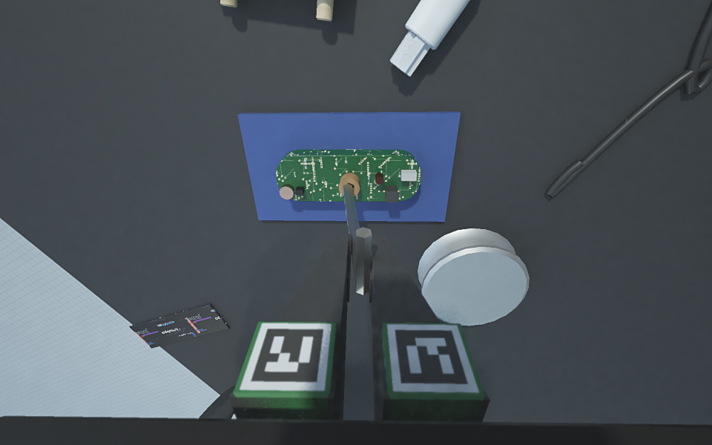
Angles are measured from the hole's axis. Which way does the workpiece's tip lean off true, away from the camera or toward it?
Toward
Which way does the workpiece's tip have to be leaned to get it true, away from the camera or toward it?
Away
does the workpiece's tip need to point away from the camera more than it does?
yes
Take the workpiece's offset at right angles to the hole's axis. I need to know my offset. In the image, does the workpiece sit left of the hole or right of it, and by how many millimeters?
Left of it, 1 mm
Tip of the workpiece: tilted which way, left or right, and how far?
9° to the left
